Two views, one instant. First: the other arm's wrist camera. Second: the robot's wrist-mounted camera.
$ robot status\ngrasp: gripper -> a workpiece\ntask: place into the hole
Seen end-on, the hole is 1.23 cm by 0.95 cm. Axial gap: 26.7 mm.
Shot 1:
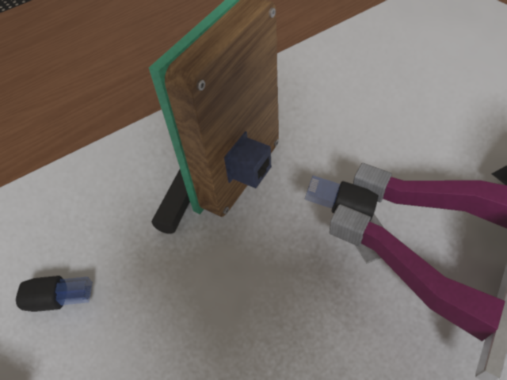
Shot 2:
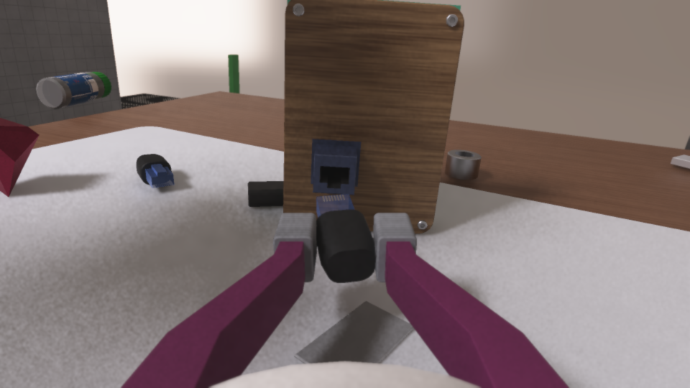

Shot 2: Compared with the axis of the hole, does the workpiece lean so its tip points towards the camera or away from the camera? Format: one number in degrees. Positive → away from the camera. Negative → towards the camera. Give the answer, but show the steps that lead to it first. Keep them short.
Tip at [332, 202]
30 mm back along its center line: [348, 256]
If it were straight, that would be at [329, 243]
The difference has a component of 13.8 px away from the camera
At about 3.01 px/mm, that's 13.8 / 3.01 = 4.6 mm
Its rear end leans asin(4.6 / 30) = 9° that way, so its tip points towards the camera
So: -9

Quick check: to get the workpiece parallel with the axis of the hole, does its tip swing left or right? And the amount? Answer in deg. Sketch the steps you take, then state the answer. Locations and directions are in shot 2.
Tip at [332, 202]
30 mm back along its center line: [348, 256]
If it were straight, that would be at [329, 243]
The difference has a component of 19.9 px right
At about 3.42 px/mm, that's 19.9 / 3.42 = 5.8 mm
Its rear end leans asin(5.8 / 30) = 11° that way, so its tip points left
So: right, 11°
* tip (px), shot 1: [308, 187]
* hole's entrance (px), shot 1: [263, 167]
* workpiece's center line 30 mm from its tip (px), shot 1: [364, 205]
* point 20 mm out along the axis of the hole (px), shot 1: [296, 181]
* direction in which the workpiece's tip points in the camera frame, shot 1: [-0.94, -0.32, 0.12]
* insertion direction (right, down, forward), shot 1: [-0.86, -0.37, 0.35]
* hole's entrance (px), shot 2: [334, 175]
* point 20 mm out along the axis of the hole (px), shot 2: [333, 192]
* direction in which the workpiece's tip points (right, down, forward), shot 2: [-0.18, -0.51, 0.84]
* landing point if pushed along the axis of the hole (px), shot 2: [334, 177]
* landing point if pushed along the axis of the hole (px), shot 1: [263, 169]
